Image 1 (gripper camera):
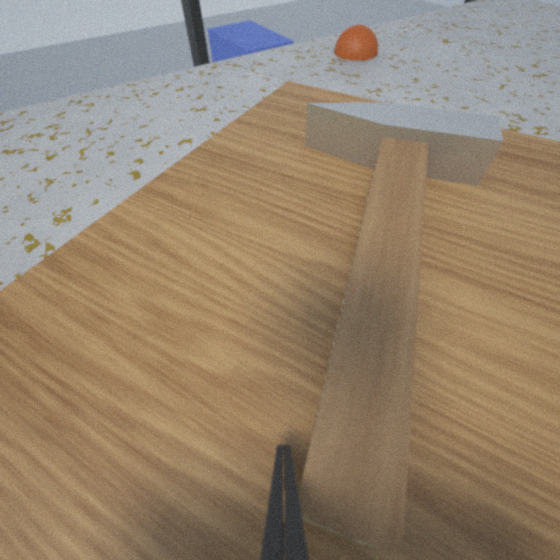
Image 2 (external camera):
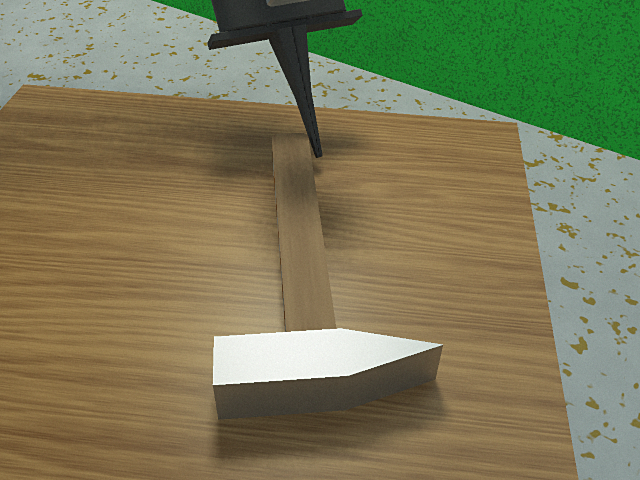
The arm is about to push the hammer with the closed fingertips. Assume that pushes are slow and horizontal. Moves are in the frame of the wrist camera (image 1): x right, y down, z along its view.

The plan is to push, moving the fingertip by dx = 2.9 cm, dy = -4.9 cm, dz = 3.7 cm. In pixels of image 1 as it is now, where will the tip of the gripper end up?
(345, 300)

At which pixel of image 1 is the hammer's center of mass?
(407, 150)

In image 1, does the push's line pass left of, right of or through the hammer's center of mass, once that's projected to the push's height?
Through it

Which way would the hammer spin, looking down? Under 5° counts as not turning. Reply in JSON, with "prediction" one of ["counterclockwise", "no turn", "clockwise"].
{"prediction": "no turn"}
